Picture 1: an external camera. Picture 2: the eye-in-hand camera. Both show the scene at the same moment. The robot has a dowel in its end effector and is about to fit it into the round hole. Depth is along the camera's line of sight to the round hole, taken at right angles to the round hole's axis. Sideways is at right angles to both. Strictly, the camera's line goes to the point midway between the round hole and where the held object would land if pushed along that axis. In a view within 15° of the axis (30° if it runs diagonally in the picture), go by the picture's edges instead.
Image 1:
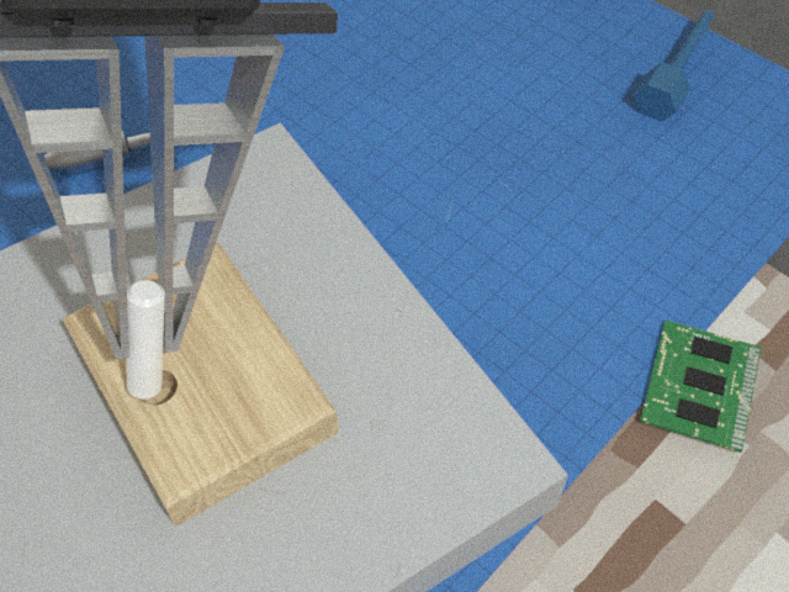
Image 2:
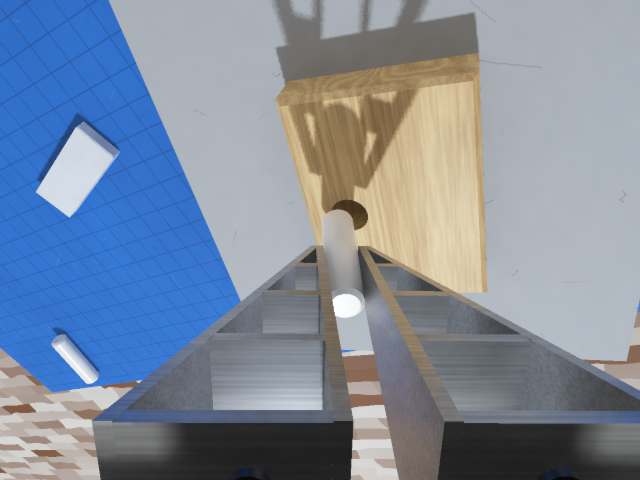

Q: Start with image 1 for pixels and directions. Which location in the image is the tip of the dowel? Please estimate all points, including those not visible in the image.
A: [144, 388]
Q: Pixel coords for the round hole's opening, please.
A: [157, 387]
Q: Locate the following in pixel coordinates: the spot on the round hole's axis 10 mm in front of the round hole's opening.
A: [150, 371]
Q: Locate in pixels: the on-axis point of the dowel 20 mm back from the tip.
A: [144, 345]
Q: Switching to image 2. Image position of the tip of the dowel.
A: [337, 221]
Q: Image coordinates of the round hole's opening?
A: [349, 215]
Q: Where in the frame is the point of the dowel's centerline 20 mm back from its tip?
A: [340, 255]
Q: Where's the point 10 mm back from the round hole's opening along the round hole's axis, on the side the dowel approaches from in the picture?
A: [343, 233]
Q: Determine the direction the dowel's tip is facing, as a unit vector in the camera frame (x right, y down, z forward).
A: [-0.01, -0.55, 0.83]
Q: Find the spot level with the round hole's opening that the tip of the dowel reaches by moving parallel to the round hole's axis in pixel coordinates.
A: [338, 216]
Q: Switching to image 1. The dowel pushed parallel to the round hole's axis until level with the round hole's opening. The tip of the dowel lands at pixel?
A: [146, 392]
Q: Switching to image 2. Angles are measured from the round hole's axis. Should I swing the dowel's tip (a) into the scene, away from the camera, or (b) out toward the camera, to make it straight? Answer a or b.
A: b
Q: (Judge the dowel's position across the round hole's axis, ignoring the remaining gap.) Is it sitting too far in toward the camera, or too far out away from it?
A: Too far out away from it
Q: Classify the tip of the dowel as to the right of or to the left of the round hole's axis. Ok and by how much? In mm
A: 3.3 mm left
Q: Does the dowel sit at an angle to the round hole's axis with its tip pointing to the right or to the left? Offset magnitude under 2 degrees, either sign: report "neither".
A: left
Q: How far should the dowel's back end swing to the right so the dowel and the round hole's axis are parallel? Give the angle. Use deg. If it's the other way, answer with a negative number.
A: -13
